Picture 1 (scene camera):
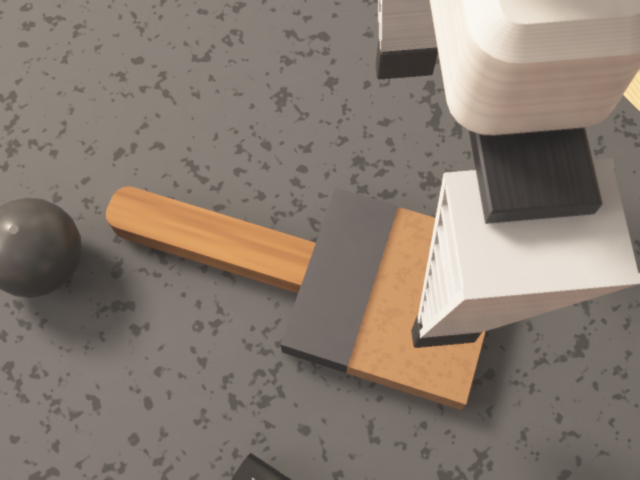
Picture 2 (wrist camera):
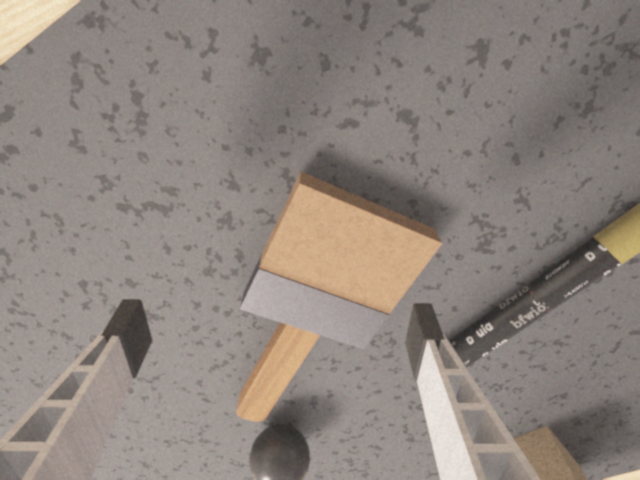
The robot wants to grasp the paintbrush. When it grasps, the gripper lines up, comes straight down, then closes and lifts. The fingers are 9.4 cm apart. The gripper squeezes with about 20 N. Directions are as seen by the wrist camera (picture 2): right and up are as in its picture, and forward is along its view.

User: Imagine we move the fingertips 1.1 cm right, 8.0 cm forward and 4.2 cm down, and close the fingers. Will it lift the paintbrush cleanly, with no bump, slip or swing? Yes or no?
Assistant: Yes

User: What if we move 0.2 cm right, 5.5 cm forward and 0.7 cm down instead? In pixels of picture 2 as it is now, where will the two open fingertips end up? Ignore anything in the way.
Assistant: [199, 312] and [388, 314]

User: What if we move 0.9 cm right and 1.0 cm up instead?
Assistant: [171, 291] and [431, 295]

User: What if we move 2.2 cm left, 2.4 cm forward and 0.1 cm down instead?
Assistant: [119, 310] and [344, 313]

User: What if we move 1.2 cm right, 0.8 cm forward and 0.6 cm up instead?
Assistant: [188, 300] and [434, 303]

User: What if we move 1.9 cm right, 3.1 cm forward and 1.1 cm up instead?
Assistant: [222, 280] and [436, 283]

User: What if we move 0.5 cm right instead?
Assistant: [162, 320] and [422, 323]
